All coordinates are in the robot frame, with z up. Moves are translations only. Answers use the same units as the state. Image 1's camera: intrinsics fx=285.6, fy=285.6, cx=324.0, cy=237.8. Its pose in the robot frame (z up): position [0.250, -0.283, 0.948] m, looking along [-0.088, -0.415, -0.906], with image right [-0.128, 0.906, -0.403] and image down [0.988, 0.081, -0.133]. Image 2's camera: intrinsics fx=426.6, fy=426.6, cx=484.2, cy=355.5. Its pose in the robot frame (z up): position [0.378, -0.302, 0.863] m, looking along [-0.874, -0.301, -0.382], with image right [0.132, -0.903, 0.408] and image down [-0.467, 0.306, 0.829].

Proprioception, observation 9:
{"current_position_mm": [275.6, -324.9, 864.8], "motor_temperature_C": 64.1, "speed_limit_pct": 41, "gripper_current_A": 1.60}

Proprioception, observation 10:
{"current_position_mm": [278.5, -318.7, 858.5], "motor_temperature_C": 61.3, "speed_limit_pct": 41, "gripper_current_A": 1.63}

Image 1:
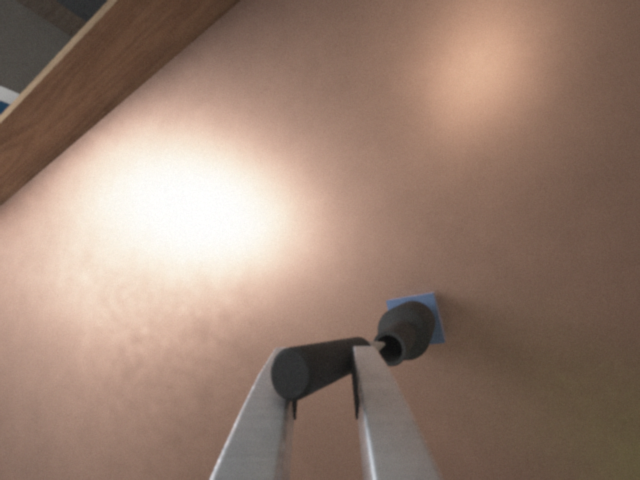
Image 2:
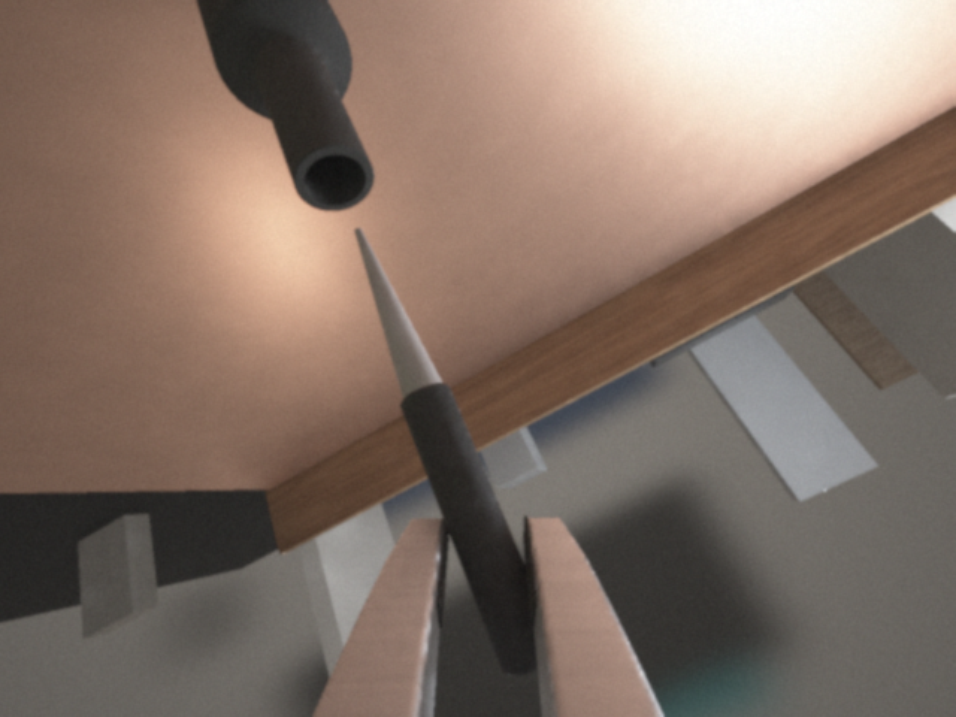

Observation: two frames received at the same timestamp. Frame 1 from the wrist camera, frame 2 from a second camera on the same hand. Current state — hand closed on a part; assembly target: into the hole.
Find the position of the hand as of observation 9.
[275.6, -324.9, 864.8]

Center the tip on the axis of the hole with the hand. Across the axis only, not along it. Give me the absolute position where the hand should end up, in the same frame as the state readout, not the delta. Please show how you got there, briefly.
Now at [278.5, -318.7, 858.5]
Move by [5.0, 1.2, 0.0]
x: 278.5 + 5.0 = 283.5
y: -318.7 + 1.2 = -317.5
z: 858.5 + 0.0 = 858.5
Answer: [283.5, -317.5, 858.5]
